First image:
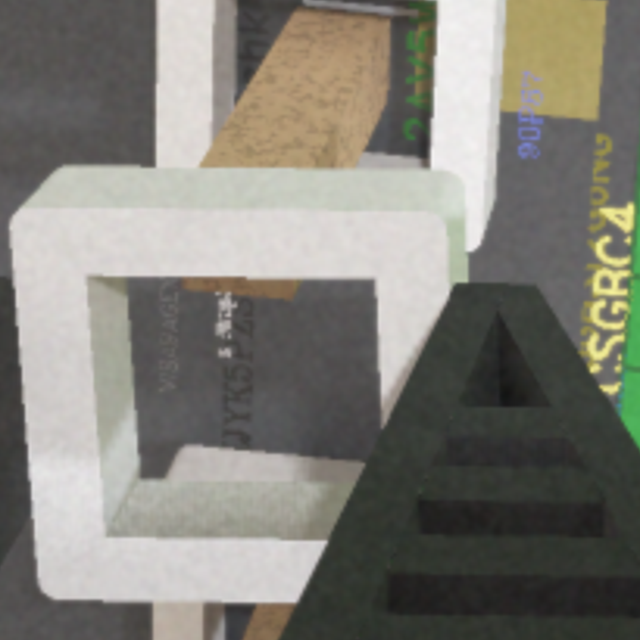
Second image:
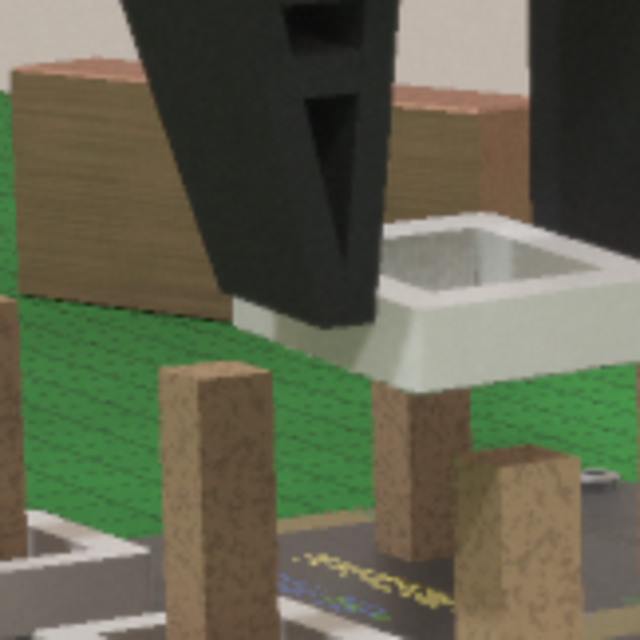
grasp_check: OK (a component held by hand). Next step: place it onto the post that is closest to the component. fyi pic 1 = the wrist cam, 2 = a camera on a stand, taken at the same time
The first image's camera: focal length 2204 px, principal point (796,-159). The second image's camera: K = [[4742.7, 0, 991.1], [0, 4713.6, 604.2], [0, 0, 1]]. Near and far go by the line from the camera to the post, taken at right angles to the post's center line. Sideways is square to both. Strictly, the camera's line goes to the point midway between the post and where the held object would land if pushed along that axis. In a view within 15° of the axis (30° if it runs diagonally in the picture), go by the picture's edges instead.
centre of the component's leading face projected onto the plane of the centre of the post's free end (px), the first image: (302,282)
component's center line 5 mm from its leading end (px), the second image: (453,280)
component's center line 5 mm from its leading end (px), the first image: (246,396)
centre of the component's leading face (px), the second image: (451,342)
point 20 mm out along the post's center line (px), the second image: (511,206)
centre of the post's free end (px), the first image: (238,245)
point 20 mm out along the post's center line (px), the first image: (145,416)
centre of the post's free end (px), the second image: (515,455)
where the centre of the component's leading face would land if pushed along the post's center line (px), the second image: (454,457)
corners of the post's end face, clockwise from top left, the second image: (452,453), (530,443), (579,457), (500,467)
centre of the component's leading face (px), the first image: (267,358)

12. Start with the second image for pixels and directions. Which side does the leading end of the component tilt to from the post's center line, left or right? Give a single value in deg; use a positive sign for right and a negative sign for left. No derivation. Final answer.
-3

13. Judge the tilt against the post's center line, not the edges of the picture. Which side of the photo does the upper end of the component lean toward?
The right.
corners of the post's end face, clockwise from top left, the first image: (183,189), (295,201), (292,299), (182,289)

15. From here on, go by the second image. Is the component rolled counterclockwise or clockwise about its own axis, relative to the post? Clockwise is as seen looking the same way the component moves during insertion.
counterclockwise

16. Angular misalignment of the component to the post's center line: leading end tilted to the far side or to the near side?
far side

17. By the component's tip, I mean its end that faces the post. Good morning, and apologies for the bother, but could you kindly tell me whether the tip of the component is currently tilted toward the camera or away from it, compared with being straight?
Away

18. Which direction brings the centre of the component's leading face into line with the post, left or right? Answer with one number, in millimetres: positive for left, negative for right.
-5

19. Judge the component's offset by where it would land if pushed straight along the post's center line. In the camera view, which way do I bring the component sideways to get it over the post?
To the right

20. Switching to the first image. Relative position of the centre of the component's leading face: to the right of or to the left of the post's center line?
right
